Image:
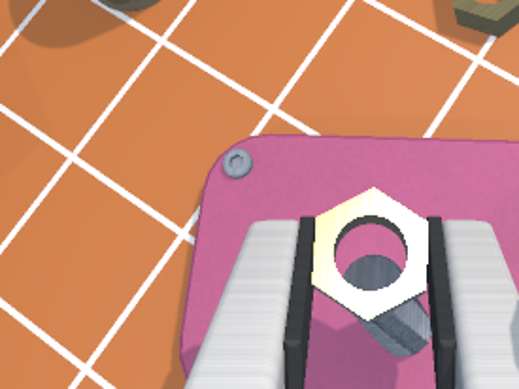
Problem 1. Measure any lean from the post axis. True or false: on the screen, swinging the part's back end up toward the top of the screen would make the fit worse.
False
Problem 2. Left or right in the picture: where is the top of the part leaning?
Right
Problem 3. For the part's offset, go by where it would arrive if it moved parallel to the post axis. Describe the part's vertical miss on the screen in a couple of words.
Too far up
